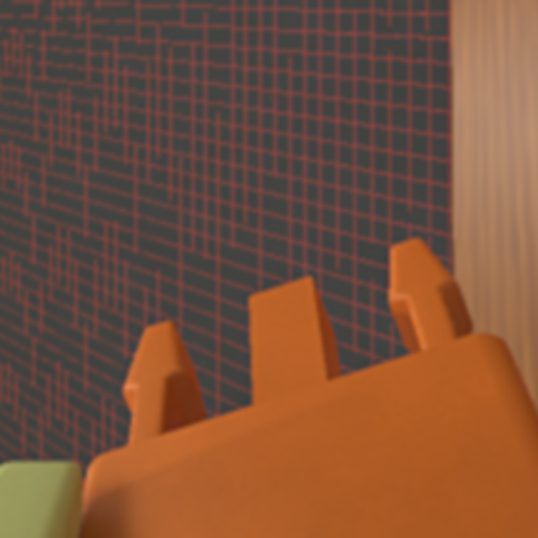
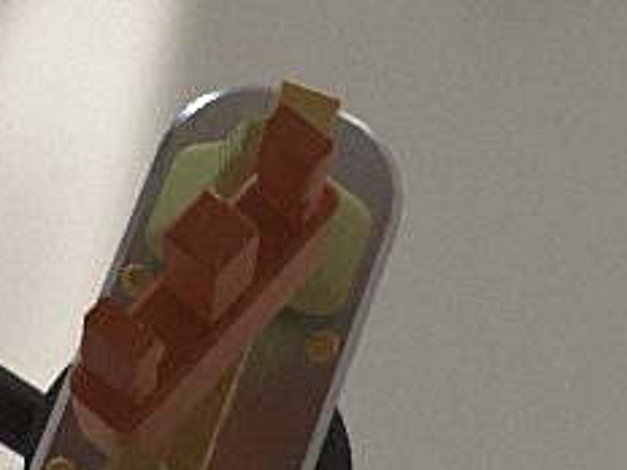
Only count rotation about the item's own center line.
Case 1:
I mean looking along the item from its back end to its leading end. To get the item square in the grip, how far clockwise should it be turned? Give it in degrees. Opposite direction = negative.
20.8
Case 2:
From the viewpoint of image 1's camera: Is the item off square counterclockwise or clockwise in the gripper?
Counterclockwise
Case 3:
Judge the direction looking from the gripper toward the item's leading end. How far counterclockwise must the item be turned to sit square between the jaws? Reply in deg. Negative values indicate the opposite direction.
-20.8
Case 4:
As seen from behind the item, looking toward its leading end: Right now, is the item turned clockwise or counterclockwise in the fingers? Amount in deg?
Counterclockwise, 20.8°
